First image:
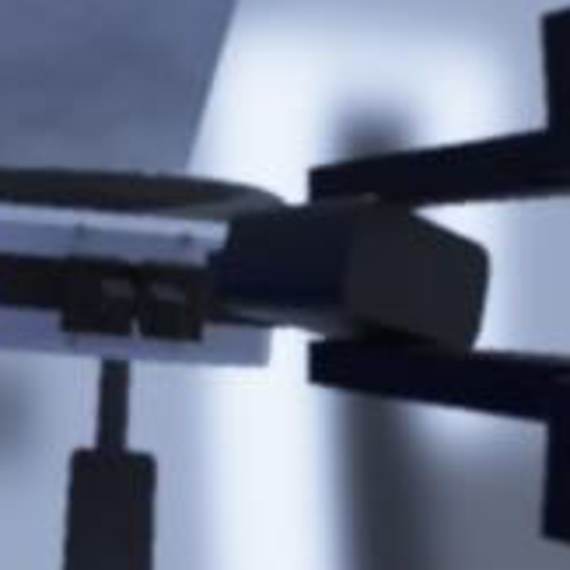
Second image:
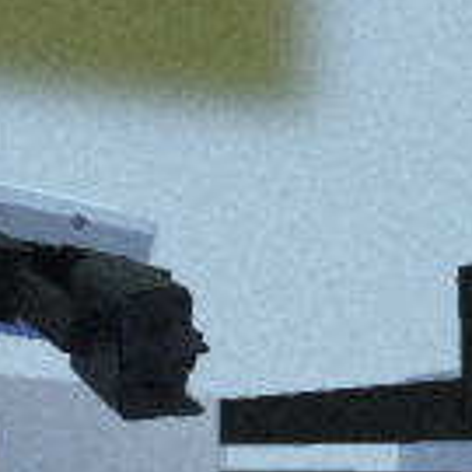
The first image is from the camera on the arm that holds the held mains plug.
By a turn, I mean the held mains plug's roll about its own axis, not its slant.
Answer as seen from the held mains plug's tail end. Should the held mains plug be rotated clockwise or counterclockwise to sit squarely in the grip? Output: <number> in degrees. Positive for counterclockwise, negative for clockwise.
14
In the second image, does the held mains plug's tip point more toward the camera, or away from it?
toward
